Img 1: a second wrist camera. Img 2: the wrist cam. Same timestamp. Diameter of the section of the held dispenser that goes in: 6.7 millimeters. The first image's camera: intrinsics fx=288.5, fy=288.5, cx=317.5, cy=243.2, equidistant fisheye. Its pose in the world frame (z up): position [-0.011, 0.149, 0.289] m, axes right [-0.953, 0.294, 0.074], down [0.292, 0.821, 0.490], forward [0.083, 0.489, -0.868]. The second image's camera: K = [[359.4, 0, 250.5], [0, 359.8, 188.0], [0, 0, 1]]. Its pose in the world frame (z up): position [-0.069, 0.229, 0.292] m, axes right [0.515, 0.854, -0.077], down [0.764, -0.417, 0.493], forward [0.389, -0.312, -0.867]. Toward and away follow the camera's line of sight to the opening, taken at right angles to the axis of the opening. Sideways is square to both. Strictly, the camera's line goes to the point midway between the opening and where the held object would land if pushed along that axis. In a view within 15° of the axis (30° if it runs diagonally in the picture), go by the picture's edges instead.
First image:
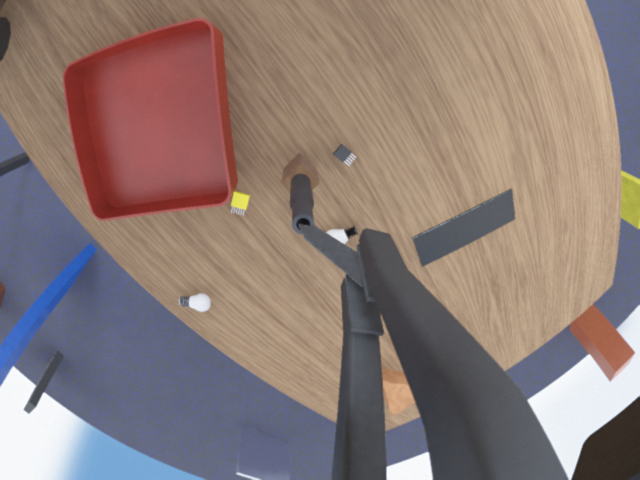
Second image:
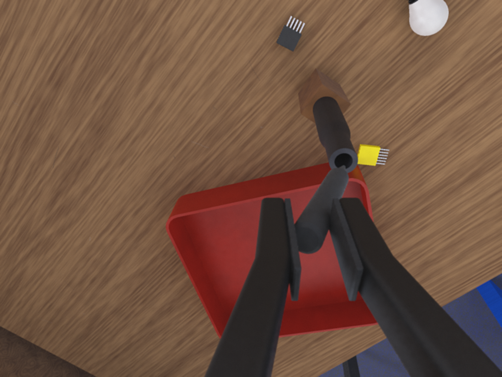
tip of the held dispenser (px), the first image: (299, 225)
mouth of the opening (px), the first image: (303, 224)
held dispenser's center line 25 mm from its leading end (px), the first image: (314, 235)
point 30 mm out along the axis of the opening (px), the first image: (305, 251)
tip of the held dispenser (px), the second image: (343, 166)
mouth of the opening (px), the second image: (343, 161)
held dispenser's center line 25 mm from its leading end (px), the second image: (336, 180)
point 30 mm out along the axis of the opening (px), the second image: (354, 194)
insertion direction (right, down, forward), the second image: [0.08, -0.49, 0.87]
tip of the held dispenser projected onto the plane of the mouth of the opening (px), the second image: (343, 165)
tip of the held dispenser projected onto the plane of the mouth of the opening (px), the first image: (299, 224)
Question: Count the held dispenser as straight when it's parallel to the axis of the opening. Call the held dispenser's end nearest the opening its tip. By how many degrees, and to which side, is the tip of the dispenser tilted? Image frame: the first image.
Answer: 16° to the left
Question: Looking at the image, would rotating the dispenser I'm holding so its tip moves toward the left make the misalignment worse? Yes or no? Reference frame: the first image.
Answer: Yes
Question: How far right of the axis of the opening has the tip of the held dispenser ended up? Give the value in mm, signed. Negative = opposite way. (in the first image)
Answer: -2.0
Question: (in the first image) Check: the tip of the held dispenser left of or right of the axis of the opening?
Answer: left
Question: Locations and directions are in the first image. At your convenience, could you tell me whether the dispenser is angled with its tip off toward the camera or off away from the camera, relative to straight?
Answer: Away
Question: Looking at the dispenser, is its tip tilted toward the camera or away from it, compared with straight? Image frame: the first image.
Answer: away
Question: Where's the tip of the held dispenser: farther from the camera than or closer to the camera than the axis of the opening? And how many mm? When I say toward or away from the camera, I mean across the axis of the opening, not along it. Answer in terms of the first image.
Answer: 0.4 mm closer
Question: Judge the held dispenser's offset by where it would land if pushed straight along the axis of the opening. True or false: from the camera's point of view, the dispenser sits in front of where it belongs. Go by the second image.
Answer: False
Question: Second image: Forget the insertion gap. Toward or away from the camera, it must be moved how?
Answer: Toward the camera
